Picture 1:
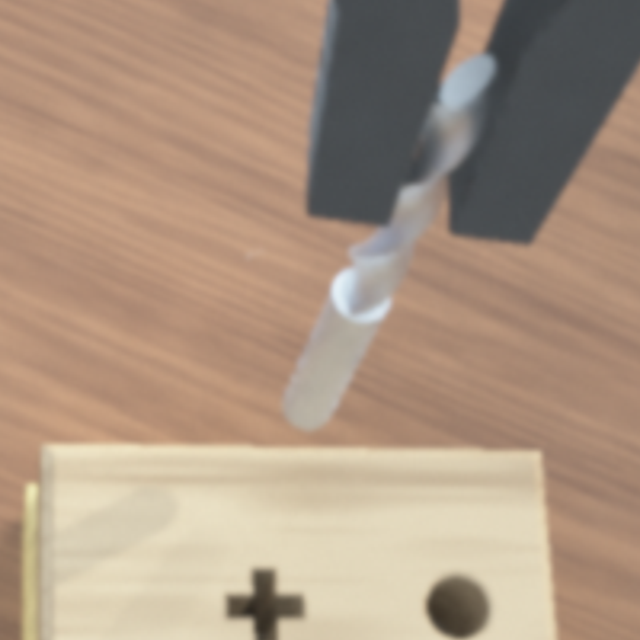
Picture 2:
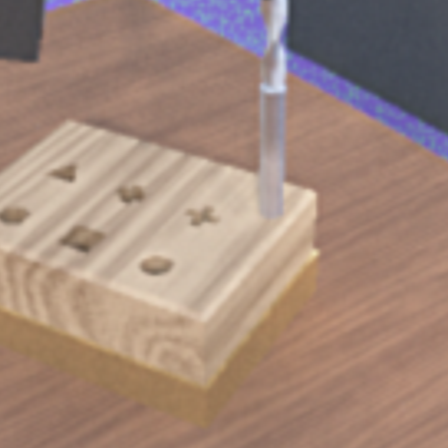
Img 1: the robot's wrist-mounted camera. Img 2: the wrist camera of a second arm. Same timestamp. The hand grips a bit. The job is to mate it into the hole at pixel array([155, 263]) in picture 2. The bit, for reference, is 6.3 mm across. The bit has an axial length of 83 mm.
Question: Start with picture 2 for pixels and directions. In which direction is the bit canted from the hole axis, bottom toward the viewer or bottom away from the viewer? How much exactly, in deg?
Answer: 1° toward

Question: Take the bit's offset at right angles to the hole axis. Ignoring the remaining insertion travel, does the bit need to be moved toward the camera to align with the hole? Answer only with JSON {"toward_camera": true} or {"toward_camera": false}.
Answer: {"toward_camera": true}

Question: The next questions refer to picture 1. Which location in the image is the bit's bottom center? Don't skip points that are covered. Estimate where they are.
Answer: (306, 407)

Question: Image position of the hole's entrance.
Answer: (458, 606)

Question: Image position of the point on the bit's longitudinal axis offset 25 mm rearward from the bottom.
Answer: (342, 334)

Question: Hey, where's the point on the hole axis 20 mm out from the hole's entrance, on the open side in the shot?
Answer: (499, 564)

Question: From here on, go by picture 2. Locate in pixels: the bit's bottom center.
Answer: (271, 214)

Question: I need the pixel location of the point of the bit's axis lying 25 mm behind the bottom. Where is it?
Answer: (272, 128)

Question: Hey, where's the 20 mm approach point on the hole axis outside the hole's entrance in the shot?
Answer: (153, 198)

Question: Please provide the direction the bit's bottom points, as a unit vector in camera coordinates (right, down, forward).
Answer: [0.05, 0.82, 0.58]

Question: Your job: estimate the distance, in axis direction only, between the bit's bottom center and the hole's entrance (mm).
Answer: 11

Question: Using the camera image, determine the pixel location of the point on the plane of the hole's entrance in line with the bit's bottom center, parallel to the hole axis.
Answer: (269, 248)

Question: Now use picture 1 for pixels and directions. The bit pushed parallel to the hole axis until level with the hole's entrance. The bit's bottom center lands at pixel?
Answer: (292, 436)
